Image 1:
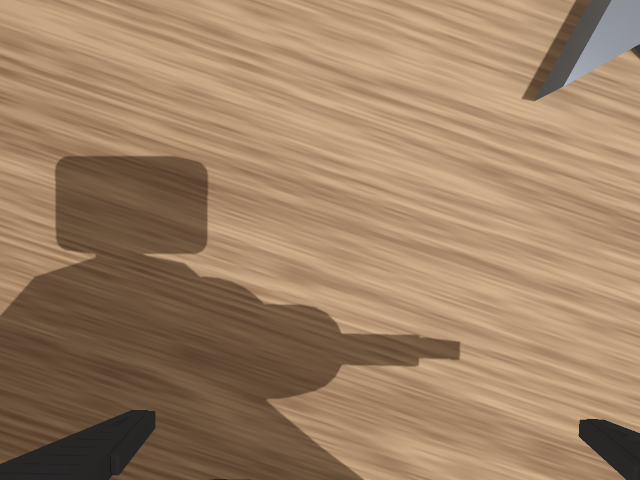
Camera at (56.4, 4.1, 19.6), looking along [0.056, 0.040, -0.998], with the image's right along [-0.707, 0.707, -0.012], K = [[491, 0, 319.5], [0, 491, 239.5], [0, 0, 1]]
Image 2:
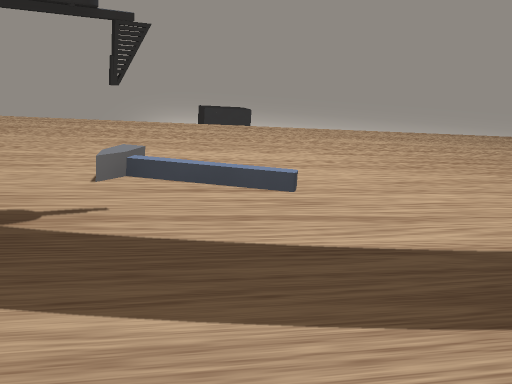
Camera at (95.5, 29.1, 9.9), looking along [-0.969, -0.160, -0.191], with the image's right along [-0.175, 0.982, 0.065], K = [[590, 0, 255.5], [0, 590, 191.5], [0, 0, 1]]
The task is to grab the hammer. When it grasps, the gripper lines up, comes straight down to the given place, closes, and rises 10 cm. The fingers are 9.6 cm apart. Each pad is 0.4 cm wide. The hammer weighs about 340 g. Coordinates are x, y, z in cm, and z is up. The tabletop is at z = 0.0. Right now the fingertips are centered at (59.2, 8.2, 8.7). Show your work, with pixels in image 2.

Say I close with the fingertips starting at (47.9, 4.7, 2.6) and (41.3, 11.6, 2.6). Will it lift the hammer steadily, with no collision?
Open fingertips: (71, 151) and (171, 149)
Their height above the table: 2.6 cm
Way in: clear.
Between the pads: nothing. They close 0.2 cm short of it.
Answer: No.
